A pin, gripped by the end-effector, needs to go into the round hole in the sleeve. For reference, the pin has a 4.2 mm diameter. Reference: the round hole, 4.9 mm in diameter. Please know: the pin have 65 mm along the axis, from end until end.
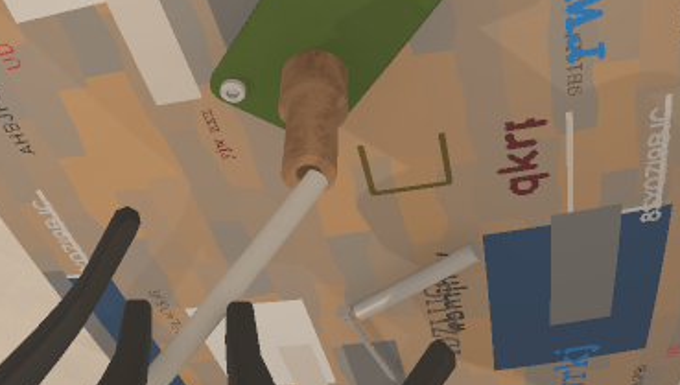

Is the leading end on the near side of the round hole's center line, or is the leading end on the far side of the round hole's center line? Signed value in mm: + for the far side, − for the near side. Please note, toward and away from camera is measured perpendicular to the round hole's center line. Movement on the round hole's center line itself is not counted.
-7.8

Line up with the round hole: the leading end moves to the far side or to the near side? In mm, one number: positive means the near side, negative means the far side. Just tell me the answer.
-7.8

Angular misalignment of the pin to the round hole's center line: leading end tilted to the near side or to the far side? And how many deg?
Near side, 9°

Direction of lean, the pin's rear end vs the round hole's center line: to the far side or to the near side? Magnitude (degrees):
Far side, 9°

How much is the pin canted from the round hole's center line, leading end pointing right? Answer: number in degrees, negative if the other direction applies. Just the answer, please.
+29

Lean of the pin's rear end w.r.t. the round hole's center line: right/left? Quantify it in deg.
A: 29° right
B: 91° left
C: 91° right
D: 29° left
D
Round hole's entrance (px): [309, 175]
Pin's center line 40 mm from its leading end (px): [176, 354]
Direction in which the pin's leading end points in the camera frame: [0.62, -0.64, 0.46]

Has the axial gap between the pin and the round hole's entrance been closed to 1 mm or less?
No
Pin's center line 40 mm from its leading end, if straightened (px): [302, 380]
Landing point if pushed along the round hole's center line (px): [319, 146]
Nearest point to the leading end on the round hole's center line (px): [306, 207]
